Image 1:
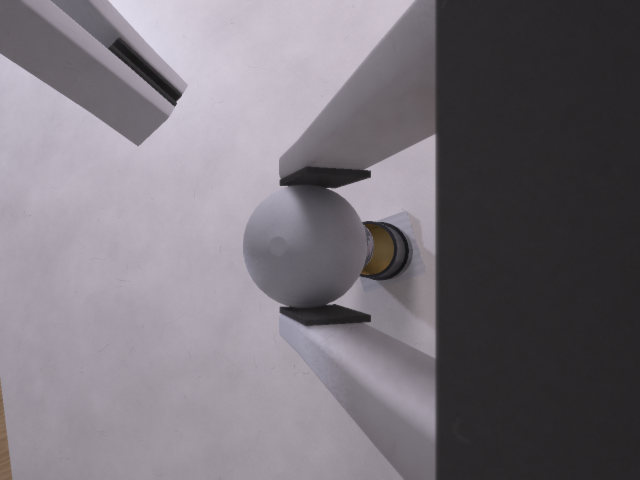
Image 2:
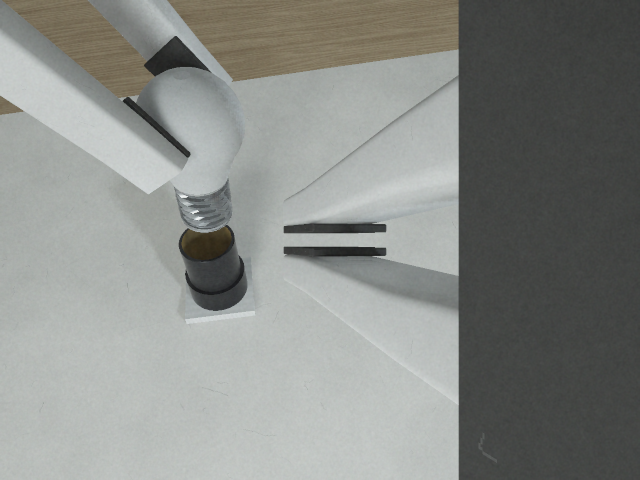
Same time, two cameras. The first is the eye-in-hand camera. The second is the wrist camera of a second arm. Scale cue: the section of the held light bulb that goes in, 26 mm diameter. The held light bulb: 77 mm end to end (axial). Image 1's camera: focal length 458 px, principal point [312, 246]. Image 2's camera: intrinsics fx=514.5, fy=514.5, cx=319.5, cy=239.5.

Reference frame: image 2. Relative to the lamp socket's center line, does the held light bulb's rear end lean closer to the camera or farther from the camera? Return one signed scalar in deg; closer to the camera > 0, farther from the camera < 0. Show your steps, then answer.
If it were straight, the held light bulb would be seen about 44° from end-on
It's seen about 46° from end-on
Its rear end leans 46 - 44 = 2° farther from the camera, so its leading end points closer to the camera
Answer: -2
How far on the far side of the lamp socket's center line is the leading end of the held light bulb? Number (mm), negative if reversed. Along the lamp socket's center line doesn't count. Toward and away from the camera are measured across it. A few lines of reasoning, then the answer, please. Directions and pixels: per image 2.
Image 2: leading end at [207, 215], lamp socket at [206, 240]
Image 1: leading end at [349, 246], lamp socket at [368, 249]
Let g be the gap along the axis, d the offset away from image 2's camera, and s the offset to the right in image 2
s ≈ 3.7 mm
In image 2 it looks 12.0 mm out along the axis: 0.66 g + 0.75 d - 0.01 s = 12.0
In image 1 it looks 9.4 mm out along the axis: 0.23 g - 0.6 d + 0.77 s = 9.4
Solving: g = 21.3 mm, d = -2.7 mm
Answer: -2.7
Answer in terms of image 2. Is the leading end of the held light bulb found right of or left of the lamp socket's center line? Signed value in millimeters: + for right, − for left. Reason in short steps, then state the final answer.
Leading end at [207, 215], lamp socket at [206, 240]
Gap along the axis ≈ 21.4 mm
Pushed straight in, it lands at [214, 242]
Its miss has a component of 7.0 px right
Scale that way ≈ 1.91 px/mm
Offset = 7.0 / 1.91 = 3.7 mm
Answer: 3.7
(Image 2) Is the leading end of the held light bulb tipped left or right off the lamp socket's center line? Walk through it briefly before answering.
Leading end at [207, 215]
50 mm back along its center line: [192, 133]
If it were straight, that would be at [186, 135]
The difference has a component of 5.9 px right
At about 2.38 px/mm, that's 5.9 / 2.38 = 2.5 mm
Its rear end leans asin(2.5 / 50) = 3° that way, so its leading end points left
Answer: left
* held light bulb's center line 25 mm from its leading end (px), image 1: [331, 246]
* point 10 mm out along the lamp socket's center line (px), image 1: [364, 248]
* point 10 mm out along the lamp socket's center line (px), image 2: [203, 227]
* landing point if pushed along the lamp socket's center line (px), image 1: [360, 248]
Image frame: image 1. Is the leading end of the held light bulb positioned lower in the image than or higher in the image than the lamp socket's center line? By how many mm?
0.8 mm higher
